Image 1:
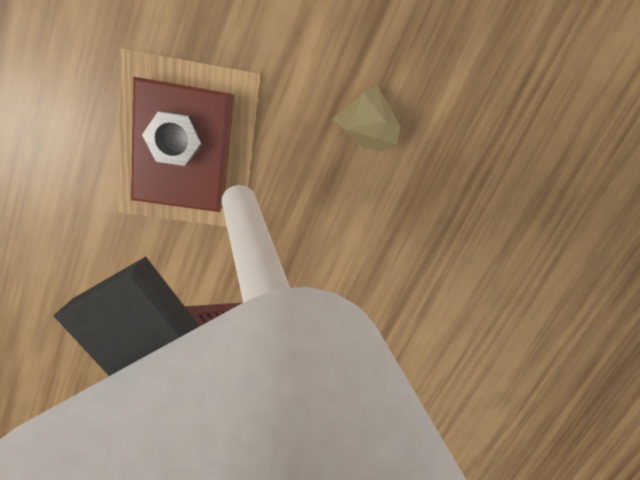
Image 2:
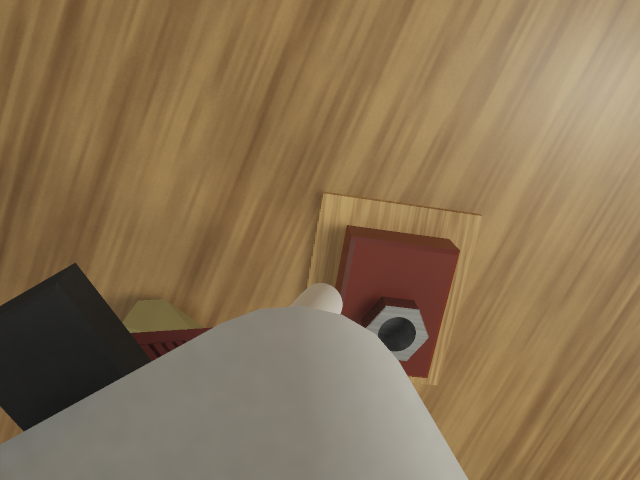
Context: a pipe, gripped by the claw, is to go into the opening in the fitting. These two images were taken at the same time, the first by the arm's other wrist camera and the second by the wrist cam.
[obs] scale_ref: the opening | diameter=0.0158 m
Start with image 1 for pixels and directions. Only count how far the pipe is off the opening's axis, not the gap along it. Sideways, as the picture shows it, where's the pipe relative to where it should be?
Too far right
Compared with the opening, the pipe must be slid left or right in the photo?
Left
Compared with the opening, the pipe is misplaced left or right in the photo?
Right
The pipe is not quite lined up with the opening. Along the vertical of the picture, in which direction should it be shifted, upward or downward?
Upward
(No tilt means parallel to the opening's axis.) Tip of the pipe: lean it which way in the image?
Right
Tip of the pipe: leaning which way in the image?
Left
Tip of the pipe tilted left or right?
Left
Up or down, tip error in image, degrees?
Up 13°
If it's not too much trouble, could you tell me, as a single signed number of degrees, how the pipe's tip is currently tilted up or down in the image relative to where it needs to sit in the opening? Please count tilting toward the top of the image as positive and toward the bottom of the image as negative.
+13°
